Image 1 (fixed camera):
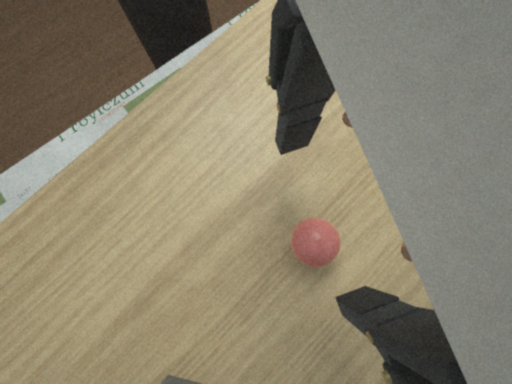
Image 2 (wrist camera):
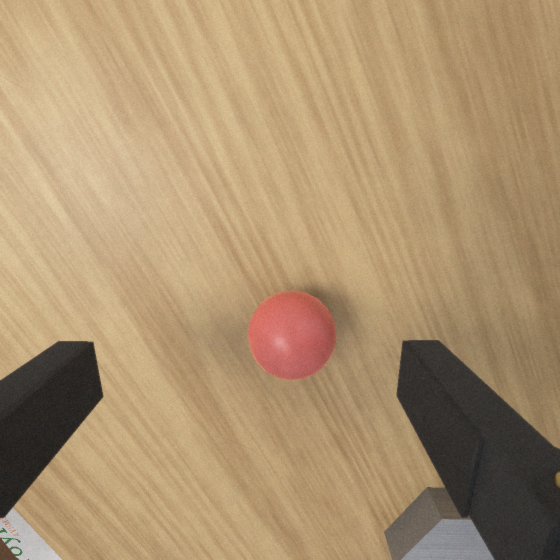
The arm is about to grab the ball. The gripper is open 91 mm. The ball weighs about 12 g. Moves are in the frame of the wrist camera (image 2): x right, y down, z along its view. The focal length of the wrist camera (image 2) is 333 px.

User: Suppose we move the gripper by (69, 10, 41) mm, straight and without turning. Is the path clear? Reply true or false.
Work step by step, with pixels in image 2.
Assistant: Path of the gripper's tip: (248, 369) to (419, 365)
Height above the table: 46 mm to 9 mm
After 52 mm, a finger hits the ball at (251, 346).
Answer: false

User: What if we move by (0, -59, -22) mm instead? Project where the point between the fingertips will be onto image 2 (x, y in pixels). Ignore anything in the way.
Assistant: (240, 145)

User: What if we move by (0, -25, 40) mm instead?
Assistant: (257, 284)

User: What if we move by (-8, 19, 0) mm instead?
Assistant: (222, 432)

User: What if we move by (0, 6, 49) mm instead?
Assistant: (258, 354)
